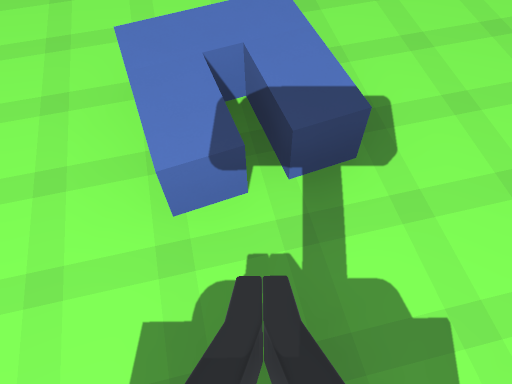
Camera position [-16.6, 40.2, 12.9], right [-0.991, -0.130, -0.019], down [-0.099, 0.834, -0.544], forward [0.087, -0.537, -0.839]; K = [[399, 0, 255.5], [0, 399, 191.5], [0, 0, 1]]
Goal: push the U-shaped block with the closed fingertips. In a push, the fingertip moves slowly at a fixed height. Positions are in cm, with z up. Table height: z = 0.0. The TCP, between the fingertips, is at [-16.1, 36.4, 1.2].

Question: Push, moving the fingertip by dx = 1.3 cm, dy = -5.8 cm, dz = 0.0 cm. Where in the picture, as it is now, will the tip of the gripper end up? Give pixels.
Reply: [247, 141]

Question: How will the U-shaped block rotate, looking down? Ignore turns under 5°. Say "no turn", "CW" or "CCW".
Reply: no turn

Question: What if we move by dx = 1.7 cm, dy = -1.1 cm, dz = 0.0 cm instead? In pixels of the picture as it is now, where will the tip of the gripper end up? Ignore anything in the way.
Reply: [211, 256]

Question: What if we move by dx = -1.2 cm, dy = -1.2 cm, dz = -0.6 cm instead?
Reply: [302, 271]
